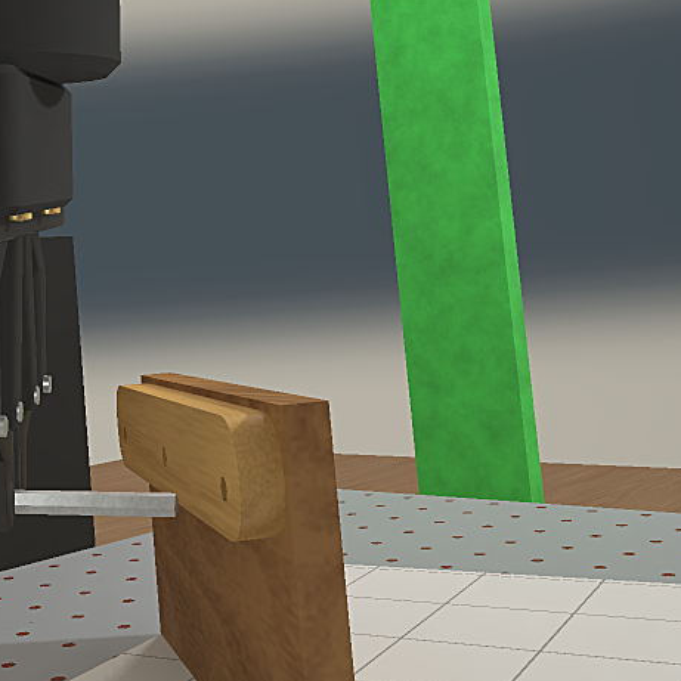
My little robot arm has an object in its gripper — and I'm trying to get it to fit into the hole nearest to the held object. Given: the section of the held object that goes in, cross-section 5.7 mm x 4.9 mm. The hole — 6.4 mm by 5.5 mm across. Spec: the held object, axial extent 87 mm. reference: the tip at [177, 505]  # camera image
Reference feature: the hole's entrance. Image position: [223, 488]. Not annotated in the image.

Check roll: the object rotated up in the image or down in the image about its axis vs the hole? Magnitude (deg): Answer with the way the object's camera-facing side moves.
Can't tell exactly from this view: somewhere between 1° down and 29° down. A closer look or another angle would help.

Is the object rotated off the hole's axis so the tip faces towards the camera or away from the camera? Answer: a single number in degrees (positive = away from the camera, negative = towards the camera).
-16

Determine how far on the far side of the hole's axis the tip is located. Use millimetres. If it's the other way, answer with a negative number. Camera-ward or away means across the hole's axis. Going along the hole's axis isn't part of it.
2

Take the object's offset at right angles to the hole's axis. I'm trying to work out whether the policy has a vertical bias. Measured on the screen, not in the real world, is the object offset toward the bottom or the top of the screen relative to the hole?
Bottom

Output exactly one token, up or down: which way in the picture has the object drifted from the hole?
down

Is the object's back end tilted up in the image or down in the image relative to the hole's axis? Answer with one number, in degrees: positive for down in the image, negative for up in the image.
-7

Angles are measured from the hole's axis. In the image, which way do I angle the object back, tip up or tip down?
Tip up

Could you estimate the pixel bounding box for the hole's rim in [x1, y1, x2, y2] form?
[220, 476, 227, 501]

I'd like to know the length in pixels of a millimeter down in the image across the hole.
4.4

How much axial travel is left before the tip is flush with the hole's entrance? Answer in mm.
11 mm

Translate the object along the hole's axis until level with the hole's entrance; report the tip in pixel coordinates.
[223, 500]
